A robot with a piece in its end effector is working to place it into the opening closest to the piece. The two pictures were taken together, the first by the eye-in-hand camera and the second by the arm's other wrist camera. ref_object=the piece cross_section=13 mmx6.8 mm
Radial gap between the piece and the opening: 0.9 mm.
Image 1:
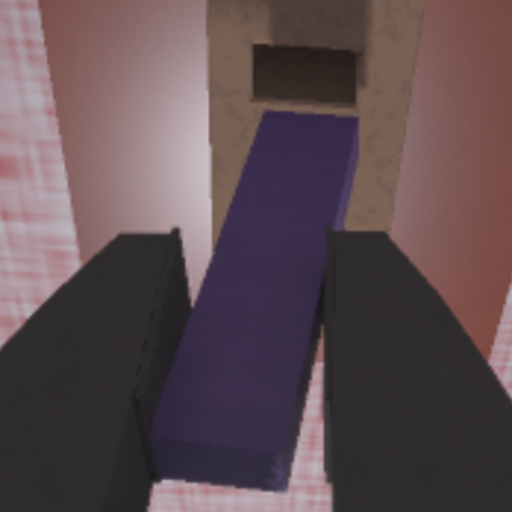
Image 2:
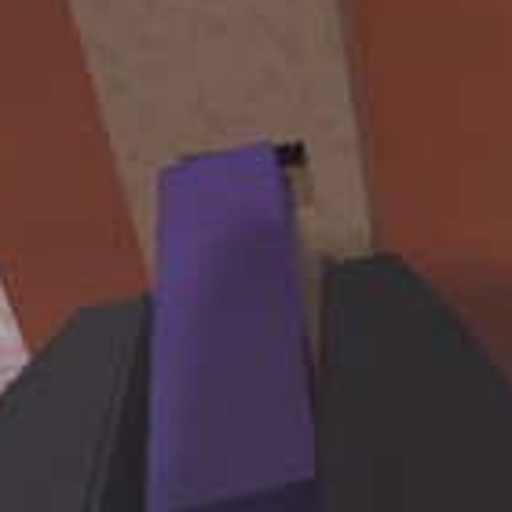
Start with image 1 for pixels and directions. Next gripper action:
Tilt the piece's rear end 7.7 degrees right, pivoting on its leading end. Twist it 4.8 degrees clockwise, as seen from its rear end. Move the piece 1.2 mm left and 4.6 mm toward the camera. Then slide it straight in.
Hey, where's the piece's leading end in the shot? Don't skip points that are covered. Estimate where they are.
(312, 134)
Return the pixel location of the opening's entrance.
(306, 76)
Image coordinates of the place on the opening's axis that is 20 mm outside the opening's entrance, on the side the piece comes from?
(300, 162)
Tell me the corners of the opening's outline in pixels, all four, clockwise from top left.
(253, 45), (361, 52), (356, 106), (252, 99)
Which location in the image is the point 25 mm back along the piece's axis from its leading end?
(278, 252)
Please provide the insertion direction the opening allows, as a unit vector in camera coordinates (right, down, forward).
[0.01, -0.70, 0.71]
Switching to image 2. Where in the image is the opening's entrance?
(248, 184)
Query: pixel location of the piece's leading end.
(223, 180)
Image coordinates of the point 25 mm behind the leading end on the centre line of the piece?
(231, 301)
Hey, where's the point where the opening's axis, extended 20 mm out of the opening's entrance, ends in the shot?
(232, 275)
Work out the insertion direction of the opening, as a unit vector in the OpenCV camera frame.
[0.01, -0.60, 0.80]
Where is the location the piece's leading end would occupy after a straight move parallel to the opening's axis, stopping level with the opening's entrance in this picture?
(229, 150)
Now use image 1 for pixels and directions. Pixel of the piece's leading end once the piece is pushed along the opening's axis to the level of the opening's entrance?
(313, 105)
